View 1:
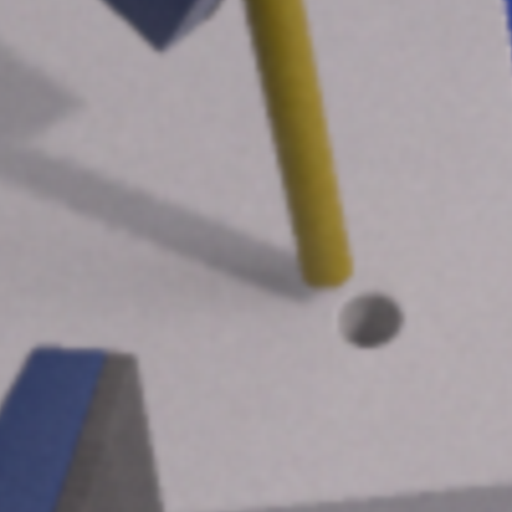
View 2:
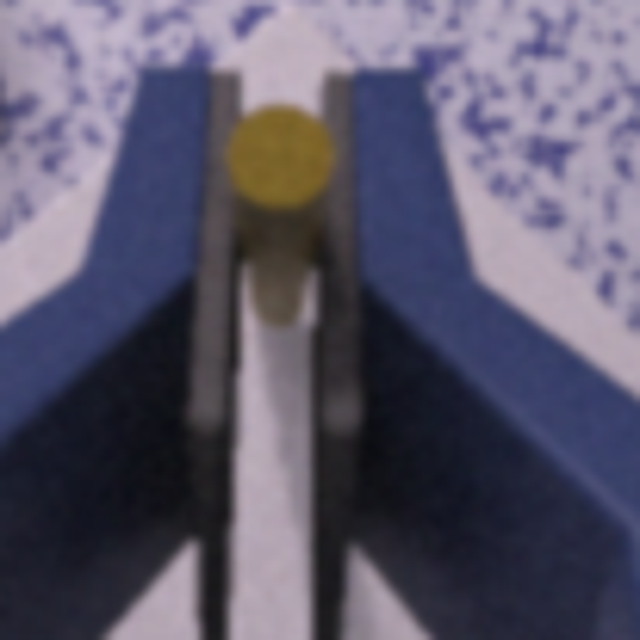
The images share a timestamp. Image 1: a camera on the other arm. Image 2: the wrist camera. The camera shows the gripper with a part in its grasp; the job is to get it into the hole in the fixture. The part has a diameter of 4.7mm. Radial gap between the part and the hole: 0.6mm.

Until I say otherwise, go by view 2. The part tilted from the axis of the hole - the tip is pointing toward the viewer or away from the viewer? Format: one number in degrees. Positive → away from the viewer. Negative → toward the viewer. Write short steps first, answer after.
If it were straight, the part would be seen about 15° from end-on
It's seen about 5° from end-on
Its upper end leans 15 - 5 = 10° toward the viewer, so its tip points away from the viewer
Answer: +10

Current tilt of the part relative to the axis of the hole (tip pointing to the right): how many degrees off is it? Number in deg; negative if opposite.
+1

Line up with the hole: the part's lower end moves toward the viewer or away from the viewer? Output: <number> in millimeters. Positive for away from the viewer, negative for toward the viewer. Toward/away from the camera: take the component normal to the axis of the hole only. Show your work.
View 2: tip at (277, 301), hole at (279, 255)
View 1: tip at (327, 271), hole at (368, 318)
Let g be the gap along the axis, d the offset away from view 2's camera, and s the offset to the right in view 2
s ≈ 0.9 mm
In view 2 it looks -3.8 mm out along the axis: 0.29 g + 0.96 d - 0.01 s = -3.8
In view 1 it looks 4.5 mm out along the axis: 0.56 g - 0.7 d - 0.44 s = 4.5
Solving: g = 2.8 mm, d = -4.8 mm
Answer: +4.8
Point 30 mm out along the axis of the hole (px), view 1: (351, 96)
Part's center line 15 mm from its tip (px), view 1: (302, 145)
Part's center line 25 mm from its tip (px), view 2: (278, 267)
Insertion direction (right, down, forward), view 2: [-0.04, 0.36, 0.93]
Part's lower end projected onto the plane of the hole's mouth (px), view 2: (275, 309)
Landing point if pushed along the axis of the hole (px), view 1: (329, 289)

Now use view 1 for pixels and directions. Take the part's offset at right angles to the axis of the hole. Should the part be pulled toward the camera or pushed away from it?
pulled

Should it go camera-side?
Yes.
